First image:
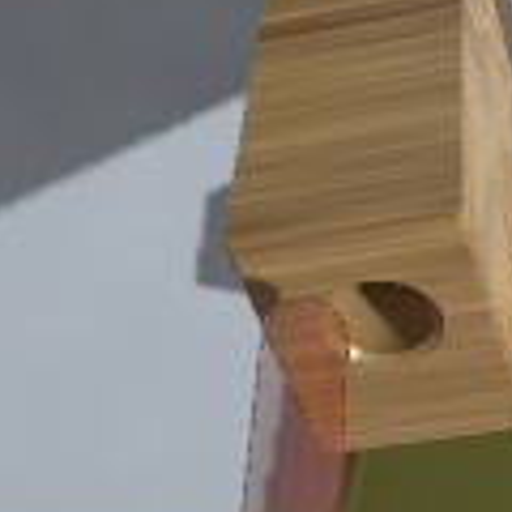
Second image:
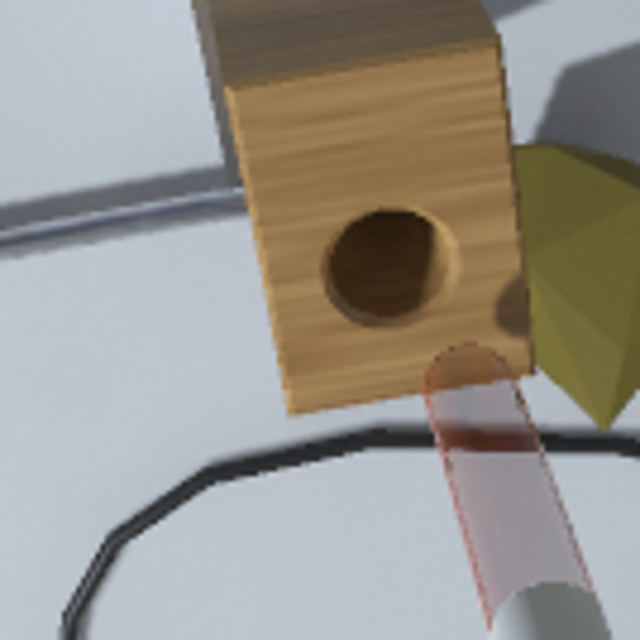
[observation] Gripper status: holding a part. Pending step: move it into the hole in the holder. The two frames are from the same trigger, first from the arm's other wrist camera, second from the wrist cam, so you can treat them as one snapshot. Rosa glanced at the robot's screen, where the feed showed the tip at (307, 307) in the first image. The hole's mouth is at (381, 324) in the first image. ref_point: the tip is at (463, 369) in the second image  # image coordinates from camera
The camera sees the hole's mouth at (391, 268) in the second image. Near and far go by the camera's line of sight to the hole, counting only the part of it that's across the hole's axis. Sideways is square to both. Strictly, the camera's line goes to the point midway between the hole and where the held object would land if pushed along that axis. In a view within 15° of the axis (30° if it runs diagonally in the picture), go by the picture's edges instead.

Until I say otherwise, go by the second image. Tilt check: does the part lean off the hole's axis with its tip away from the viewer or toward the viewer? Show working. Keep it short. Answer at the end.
If it were straight, the part would be seen about 32° from end-on
It's seen about 30° from end-on
Its tail end leans 32 - 30 = 2° toward the viewer, so its tip points away from the viewer
Answer: Away

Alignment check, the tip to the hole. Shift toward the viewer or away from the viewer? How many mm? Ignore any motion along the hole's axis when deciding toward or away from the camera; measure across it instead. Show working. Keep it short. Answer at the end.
The second image: tip at (463, 369), hole at (391, 268)
The first image: tip at (307, 307), hole at (381, 324)
Let g be the gap along the axis, d the offset away from the second image's camera, and s the offset to the right in the second image
s ≈ 3.5 mm
In the second image it looks 10.8 mm out along the axis: 0.48 g + 0.88 d - 0.02 s = 10.8
In the first image it looks -1.2 mm out along the axis: 0.73 g - 0.61 d + 0.3 s = -1.2
Solving: g = 5.0 mm, d = 9.6 mm
Answer: 9.6 mm toward
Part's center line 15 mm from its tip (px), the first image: (297, 427)
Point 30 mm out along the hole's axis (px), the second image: (444, 444)
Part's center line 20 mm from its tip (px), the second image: (501, 484)
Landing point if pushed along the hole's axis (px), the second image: (454, 342)
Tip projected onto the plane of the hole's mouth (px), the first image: (311, 272)

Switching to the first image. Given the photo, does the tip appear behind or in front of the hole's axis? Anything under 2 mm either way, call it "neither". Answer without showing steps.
In front

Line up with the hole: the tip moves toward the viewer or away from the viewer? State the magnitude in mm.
6.9 mm away

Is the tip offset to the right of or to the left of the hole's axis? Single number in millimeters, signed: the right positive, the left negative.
-7.6

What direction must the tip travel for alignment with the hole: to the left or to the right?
Right
